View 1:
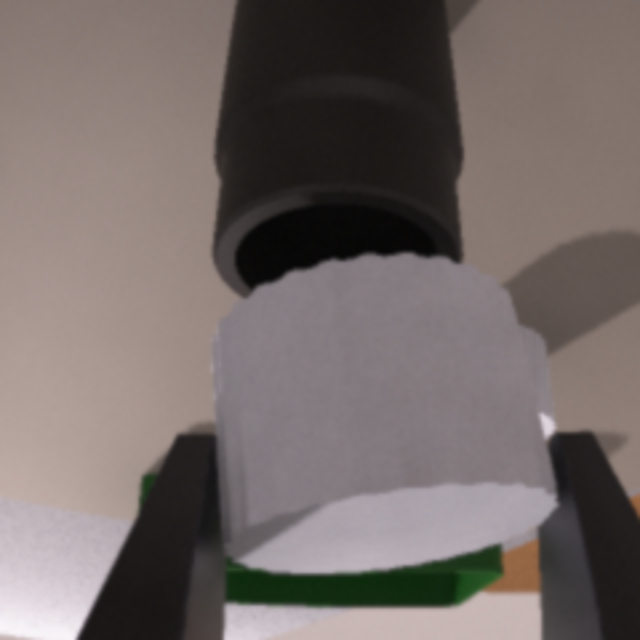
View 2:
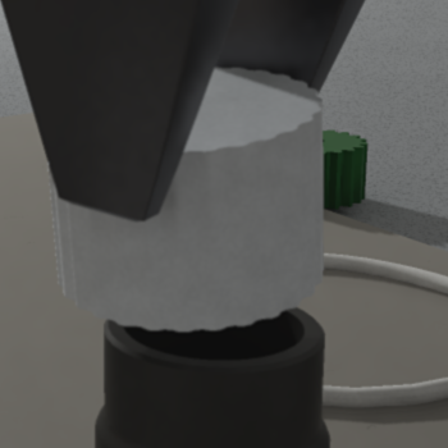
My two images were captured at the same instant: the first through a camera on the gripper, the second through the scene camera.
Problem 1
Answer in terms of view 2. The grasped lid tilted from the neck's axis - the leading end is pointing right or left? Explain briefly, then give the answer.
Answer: Leading end at [187, 270]
10 mm back along its center line: [184, 211]
If it were straight, that would be at [188, 209]
The difference has a component of 3.6 px left
At about 6.6 px/mm, that's 3.6 / 6.6 = 0.5 mm
Its back end leans asin(0.5 / 10) = 3° that way, so its leading end points right
Answer: Right
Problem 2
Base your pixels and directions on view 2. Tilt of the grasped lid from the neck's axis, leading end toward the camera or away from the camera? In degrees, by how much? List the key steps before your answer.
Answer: If it were straight, the grasped lid would be seen about 71° from end-on
It's seen about 65° from end-on
Its back end leans 71 - 65 = 6° toward the camera, so its leading end points away from the camera
Answer: Away, 6 degrees
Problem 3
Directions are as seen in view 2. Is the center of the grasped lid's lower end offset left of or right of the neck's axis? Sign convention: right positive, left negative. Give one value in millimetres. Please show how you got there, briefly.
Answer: Leading end at [187, 270], neck at [212, 325]
Gap along the axis ≈ 9.9 mm
Pushed straight on, it lands at [186, 328]
Its miss has a component of 25.4 px left
Scale that way ≈ 6.41 px/mm
Offset = 25.4 / 6.41 = 4.0 mm
Answer: -4.0
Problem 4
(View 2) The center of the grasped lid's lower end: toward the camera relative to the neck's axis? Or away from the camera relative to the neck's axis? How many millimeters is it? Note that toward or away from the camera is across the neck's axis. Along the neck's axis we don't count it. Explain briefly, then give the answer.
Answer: View 2: leading end at [187, 270], neck at [212, 325]
View 1: leading end at [364, 339], neck at [337, 266]
Let g be the gap along the axis, d the offset away from view 2's camera, and s the offset to the right in view 2
s ≈ -4.0 mm
In view 2 it looks 8.4 mm out along the axis: 0.93 g + 0.37 d = 8.4
In view 1 it looks 3.6 mm across the axis (right is positive): -0.89 d - 0.46 s = 3.6
Solving: g = 9.8 mm, d = -2.0 mm
Answer: Toward, 2.0 mm
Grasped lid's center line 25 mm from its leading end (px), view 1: [390, 520]
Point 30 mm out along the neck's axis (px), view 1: [335, 476]
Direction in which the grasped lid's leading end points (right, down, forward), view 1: [-0.12, -0.85, 0.51]
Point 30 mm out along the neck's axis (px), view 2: [216, 143]
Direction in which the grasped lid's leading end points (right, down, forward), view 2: [0.12, 0.93, 0.36]
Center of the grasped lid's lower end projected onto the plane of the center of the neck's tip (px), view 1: [363, 276]
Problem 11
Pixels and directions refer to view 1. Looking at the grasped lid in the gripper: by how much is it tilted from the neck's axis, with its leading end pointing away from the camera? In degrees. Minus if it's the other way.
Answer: 0
